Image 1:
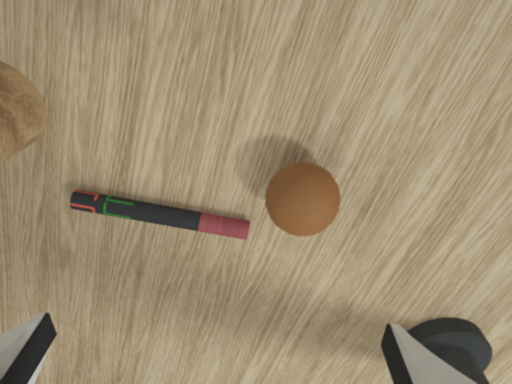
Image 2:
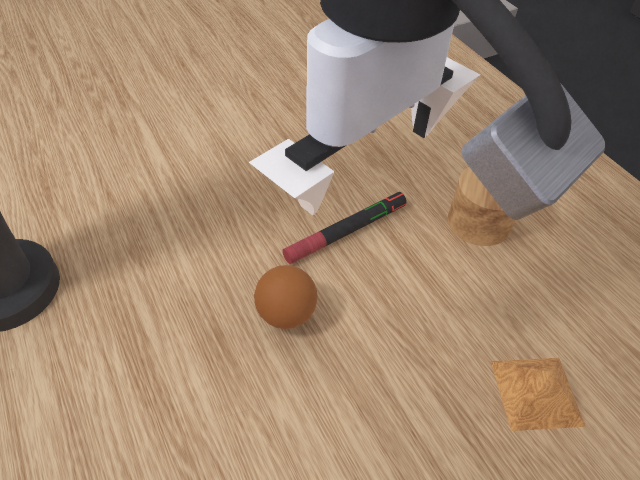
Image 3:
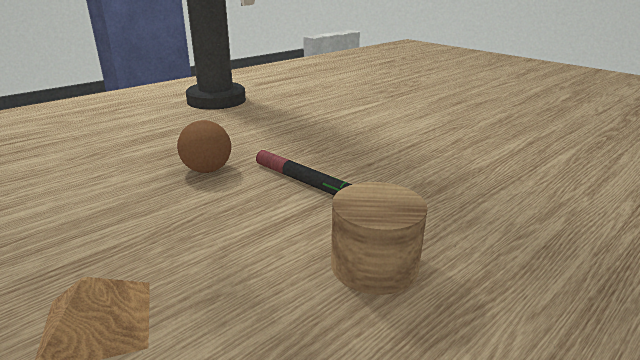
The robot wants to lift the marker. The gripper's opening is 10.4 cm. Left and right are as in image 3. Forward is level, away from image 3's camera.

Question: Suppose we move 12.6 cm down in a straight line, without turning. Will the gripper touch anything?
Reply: No.
